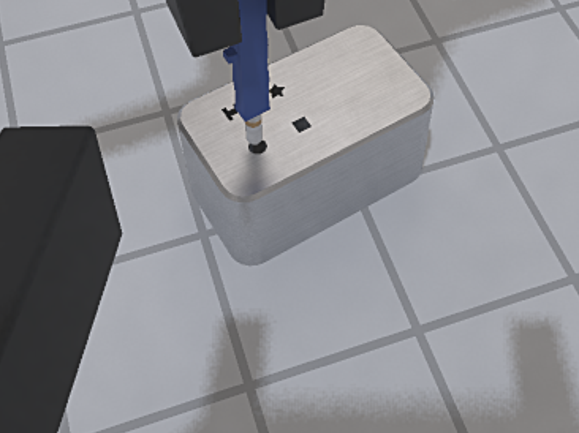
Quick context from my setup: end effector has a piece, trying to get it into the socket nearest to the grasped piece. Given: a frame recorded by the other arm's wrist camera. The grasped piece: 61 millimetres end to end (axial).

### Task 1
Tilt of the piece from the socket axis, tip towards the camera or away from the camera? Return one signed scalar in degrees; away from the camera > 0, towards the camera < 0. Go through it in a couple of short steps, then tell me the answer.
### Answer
If it were straight, the piece would be seen about 36° from end-on
It's seen about 33° from end-on
Its tail end leans 36 - 33 = 3° towards the camera, so its tip points away from the camera
Answer: 3

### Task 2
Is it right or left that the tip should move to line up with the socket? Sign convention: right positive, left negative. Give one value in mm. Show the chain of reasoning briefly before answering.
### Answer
Tip at (254, 141), socket at (257, 146)
Gap along the axis ≈ 0.8 mm
Pushed straight in, it lands at (254, 143)
Its miss has a component of 2.6 px left
Scale that way ≈ 4.53 px/mm
Offset = 2.6 / 4.53 = 0.6 mm
Answer: 0.6

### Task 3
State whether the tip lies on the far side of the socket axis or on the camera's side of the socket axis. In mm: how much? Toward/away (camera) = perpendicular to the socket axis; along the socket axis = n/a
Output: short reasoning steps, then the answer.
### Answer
Tip at (254, 141), socket at (257, 146)
Gap along the axis ≈ 0.8 mm
Pushed straight in, it lands at (254, 143)
Its miss has a component of 3.6 px away from the camera
Scale that way ≈ 3.68 px/mm
Offset = 3.6 / 3.68 = 1.0 mm
Answer: Far side, 1.0 mm
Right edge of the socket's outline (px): (267, 145)
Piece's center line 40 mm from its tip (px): (247, 23)
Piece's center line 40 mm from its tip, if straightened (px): (242, 15)
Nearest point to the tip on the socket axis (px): (257, 144)
